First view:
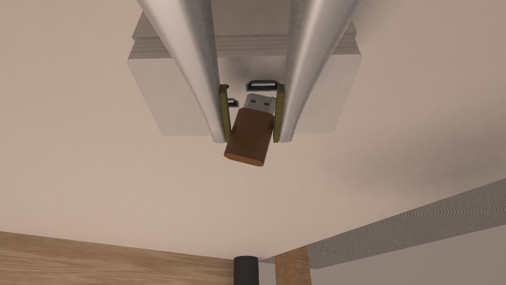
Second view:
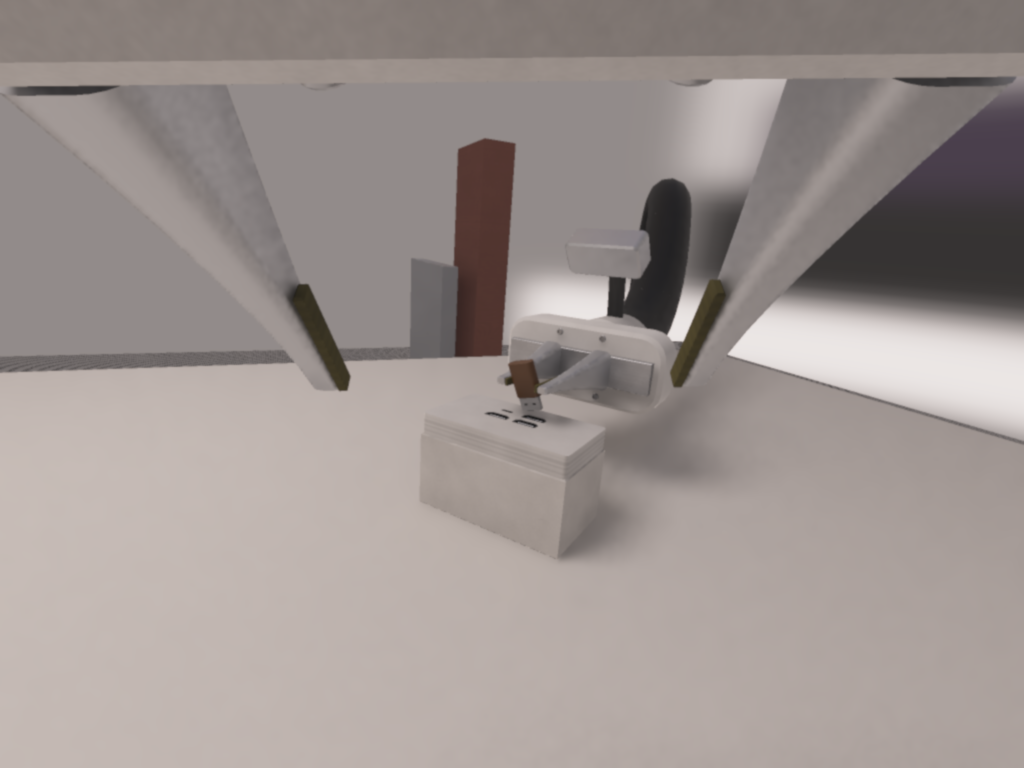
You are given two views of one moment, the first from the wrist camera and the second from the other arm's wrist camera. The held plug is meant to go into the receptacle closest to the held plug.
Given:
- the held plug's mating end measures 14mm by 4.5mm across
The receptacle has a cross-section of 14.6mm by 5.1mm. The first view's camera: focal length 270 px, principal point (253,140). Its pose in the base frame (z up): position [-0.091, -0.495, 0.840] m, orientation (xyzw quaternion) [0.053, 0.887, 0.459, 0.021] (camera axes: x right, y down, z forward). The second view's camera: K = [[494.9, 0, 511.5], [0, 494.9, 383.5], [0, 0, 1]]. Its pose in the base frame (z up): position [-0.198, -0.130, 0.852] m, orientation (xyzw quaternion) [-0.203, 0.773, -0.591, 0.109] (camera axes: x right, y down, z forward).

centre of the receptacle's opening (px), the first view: (263,85)
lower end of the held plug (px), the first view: (262,97)
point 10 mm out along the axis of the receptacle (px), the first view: (264,101)
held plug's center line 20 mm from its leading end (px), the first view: (250,135)
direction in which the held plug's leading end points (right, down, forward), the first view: [0.26, -0.88, 0.39]
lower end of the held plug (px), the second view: (533,408)
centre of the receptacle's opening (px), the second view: (534,418)
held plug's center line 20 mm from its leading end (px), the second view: (525,379)
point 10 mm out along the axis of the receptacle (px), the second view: (535,403)
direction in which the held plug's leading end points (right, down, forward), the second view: [0.27, 0.92, 0.28]
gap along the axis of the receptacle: 6.7 mm
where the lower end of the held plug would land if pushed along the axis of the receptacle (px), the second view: (532,418)
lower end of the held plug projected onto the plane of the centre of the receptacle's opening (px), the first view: (261,87)
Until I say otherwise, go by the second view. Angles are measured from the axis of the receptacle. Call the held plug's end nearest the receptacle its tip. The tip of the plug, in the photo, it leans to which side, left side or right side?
right
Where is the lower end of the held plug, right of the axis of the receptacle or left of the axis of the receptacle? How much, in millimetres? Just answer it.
1.2 mm left
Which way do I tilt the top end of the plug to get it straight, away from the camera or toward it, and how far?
Away from the camera, 2 degrees
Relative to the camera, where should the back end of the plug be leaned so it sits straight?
Away from the camera
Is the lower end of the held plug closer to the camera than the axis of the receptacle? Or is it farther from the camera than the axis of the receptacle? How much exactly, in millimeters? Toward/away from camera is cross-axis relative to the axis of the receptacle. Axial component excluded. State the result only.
0.7 mm closer
